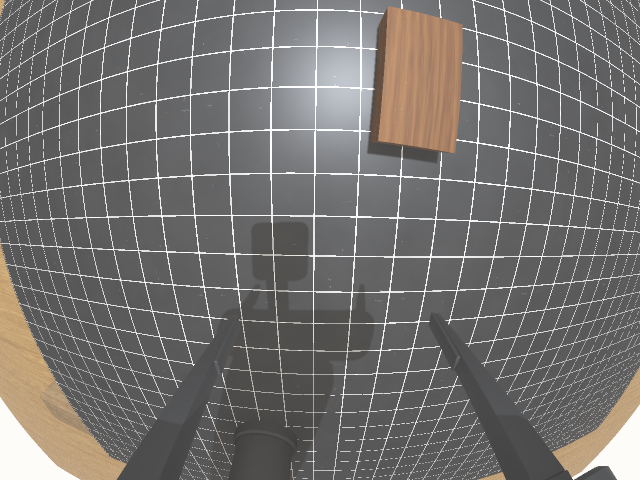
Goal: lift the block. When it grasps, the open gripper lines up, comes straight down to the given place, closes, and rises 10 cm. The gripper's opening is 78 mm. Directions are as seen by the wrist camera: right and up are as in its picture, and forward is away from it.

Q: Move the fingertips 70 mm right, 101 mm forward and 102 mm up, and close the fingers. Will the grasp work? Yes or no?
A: No

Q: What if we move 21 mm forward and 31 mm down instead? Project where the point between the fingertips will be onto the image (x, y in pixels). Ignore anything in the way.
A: (332, 370)

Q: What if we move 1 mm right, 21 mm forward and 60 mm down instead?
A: (333, 417)

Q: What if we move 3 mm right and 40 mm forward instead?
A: (338, 301)

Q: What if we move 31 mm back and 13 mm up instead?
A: (342, 308)

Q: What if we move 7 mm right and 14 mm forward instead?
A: (350, 314)

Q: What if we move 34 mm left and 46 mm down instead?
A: (259, 415)

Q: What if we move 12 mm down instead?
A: (335, 350)

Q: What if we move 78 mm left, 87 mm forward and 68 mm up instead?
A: (220, 191)
